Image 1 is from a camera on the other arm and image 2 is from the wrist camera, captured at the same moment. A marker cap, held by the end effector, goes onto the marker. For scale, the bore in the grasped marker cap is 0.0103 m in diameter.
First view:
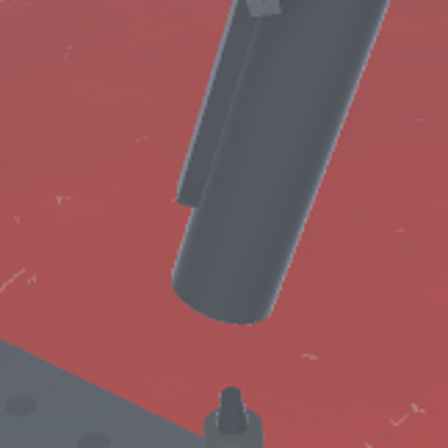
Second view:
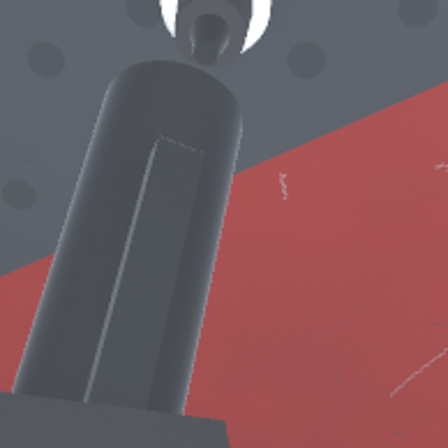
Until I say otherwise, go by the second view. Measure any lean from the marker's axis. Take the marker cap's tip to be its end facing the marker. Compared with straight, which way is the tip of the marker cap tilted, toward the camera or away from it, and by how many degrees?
Toward the camera, 19.4°
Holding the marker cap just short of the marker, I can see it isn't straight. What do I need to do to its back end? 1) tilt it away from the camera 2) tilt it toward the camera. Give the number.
2
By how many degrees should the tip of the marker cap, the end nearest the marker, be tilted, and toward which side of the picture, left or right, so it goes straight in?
1.6° to the left
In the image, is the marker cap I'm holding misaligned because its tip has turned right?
Yes
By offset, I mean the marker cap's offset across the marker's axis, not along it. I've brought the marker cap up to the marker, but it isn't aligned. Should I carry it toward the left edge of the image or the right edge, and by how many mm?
The right edge, 1.8 mm
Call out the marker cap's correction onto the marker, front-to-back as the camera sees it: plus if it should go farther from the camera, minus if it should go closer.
+0.9 mm
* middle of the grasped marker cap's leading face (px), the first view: (221, 294)
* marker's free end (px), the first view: (230, 393)
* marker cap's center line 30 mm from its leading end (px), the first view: (302, 59)
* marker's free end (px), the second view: (206, 53)
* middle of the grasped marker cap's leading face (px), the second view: (174, 113)
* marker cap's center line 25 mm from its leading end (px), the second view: (114, 341)
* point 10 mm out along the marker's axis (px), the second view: (198, 94)
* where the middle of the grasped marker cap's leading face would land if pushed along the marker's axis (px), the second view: (191, 41)
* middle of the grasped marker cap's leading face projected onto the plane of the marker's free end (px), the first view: (227, 402)
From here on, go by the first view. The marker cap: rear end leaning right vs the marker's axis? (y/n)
yes
